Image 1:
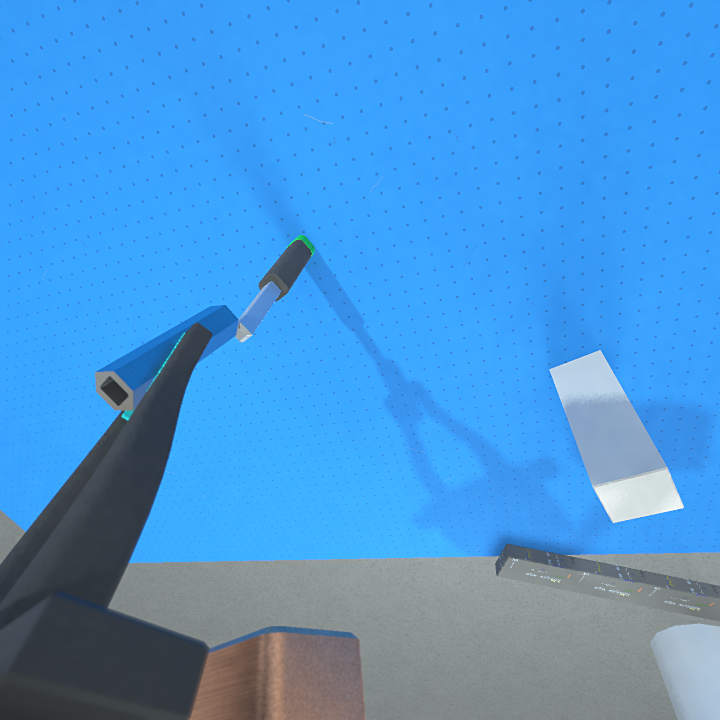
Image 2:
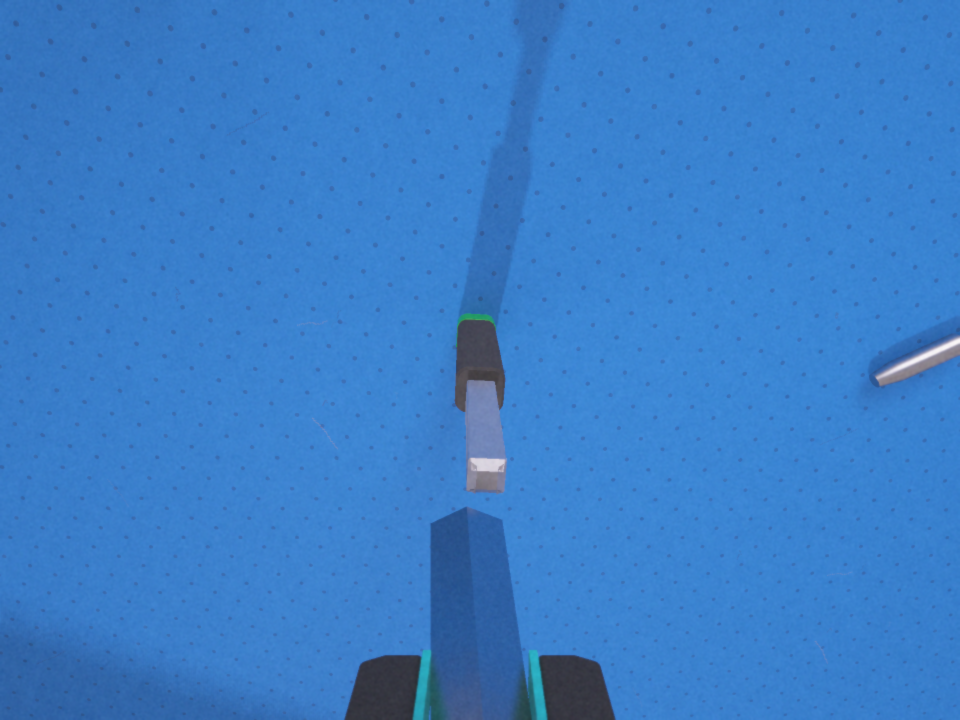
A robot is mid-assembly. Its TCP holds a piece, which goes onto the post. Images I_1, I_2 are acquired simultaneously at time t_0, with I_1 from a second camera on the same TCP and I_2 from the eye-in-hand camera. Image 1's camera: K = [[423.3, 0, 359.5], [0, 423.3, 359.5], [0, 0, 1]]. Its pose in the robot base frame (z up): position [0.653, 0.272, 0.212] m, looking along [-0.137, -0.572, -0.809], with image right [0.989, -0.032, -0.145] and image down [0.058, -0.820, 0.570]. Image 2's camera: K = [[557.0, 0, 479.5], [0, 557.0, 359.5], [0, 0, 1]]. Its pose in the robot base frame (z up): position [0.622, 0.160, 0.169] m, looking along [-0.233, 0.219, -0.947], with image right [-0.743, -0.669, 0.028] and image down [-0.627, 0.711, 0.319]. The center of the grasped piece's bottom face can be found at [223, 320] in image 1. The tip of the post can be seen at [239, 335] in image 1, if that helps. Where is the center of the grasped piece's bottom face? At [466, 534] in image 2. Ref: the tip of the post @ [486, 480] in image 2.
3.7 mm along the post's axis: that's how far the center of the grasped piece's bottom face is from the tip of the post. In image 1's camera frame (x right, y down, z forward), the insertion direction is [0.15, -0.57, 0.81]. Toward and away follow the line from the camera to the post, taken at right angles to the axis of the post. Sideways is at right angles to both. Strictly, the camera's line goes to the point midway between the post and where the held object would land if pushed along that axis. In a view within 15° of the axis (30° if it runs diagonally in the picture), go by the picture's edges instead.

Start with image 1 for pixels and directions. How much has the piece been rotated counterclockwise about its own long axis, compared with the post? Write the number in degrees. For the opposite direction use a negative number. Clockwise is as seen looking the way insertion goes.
+3
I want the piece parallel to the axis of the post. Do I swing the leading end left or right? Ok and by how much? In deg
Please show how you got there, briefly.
Leading end at [223, 320]
30 mm back along its center line: [162, 360]
If it were straight, that would be at [181, 372]
The difference has a component of 22.5 px left
At about 3.69 px/mm, that's 22.5 / 3.69 = 6.1 mm
Its back end leans asin(6.1 / 30) = 12° that way, so its leading end points right
Final answer: left, 12°
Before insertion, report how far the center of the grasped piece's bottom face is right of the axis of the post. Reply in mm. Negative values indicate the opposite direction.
-7.2
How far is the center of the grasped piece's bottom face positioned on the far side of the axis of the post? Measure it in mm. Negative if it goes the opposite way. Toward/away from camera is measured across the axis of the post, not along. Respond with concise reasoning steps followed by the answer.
Image 1: leading end at [223, 320], post at [239, 335]
Image 2: leading end at [466, 534], post at [486, 480]
Let g be the gap along the axis, d the offset away from image 1's camera, and s the offset to the right in image 1
s ≈ -7.2 mm
In image 1 it looks -1.1 mm out along the axis: 0.64 g + 0.77 d + 0.03 s = -1.1
In image 2 it looks -3.9 mm across the axis (right is positive): 1.0 d - 0.05 s = -3.9
Solving: g = 3.7 mm, d = -4.3 mm
Final answer: -4.3
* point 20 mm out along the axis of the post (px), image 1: [216, 367]
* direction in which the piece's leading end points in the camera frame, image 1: [0.31, -0.45, 0.83]
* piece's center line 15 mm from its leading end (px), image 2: [472, 618]
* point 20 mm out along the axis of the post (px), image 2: [492, 561]
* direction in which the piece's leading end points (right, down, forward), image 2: [-0.08, -0.50, 0.86]
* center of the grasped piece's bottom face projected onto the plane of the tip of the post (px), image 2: [466, 521]
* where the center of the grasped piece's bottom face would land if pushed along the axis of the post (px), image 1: [227, 315]
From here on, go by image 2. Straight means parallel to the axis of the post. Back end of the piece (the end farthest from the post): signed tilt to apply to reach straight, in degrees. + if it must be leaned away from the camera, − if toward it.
-12°
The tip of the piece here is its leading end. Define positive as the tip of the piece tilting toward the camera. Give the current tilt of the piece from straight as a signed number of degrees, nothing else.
12
